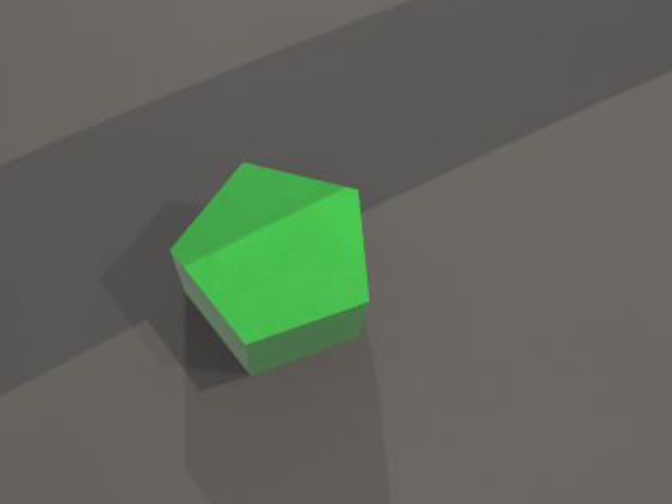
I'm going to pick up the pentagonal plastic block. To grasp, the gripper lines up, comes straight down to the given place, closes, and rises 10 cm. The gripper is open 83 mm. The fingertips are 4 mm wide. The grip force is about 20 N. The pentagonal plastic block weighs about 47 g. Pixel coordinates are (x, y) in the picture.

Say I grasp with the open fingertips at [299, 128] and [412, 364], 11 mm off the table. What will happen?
A finger catches its edge, and pushes it aside.
